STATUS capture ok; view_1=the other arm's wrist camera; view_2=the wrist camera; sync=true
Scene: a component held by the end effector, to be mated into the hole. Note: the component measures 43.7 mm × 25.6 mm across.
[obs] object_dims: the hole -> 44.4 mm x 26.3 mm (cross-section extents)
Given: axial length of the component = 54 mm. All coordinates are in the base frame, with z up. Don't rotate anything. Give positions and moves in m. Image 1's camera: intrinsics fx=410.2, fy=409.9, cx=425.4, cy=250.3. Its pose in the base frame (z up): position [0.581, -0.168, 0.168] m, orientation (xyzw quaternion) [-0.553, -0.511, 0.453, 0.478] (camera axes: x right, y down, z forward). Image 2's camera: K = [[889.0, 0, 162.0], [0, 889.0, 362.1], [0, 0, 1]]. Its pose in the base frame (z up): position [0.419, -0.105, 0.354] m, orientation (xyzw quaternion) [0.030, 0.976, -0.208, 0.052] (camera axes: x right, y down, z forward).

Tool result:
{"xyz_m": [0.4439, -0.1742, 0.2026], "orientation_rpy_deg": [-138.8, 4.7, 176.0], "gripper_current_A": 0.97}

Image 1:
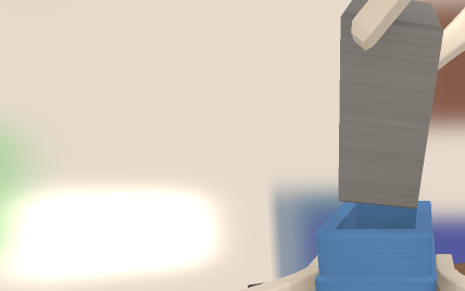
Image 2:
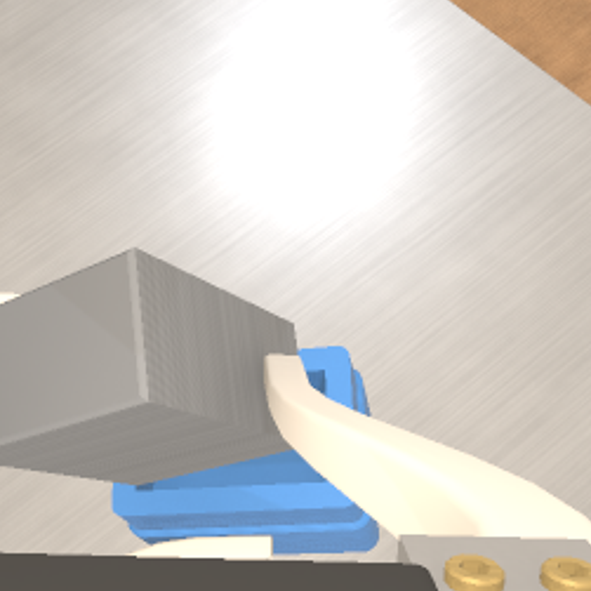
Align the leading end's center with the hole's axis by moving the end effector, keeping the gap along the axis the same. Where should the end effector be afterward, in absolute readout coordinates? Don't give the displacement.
[0.4439, -0.1741, 0.2026]
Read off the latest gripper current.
0.97 A
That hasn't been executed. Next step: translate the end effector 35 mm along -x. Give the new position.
[0.4089, -0.1742, 0.2026]
